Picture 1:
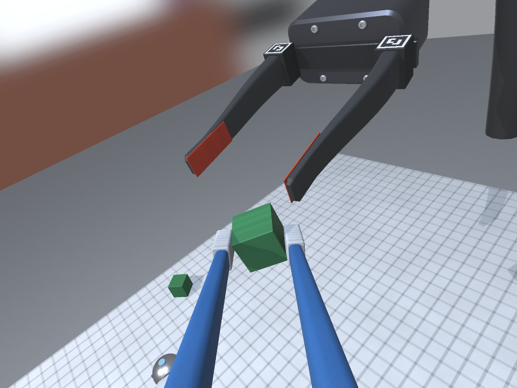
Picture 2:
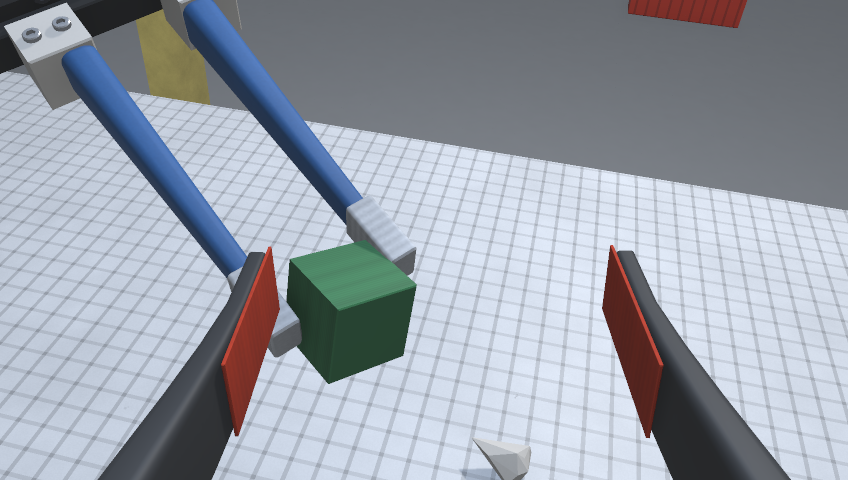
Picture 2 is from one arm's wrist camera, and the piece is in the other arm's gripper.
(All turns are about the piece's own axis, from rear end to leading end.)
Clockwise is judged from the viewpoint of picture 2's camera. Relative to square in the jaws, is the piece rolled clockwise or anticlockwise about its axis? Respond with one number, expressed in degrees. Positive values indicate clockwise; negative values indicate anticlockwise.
+20
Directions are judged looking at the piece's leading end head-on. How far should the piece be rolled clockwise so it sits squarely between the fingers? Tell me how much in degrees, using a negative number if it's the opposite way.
-20
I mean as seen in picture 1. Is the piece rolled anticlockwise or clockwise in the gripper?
anticlockwise
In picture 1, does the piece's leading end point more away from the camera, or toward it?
away
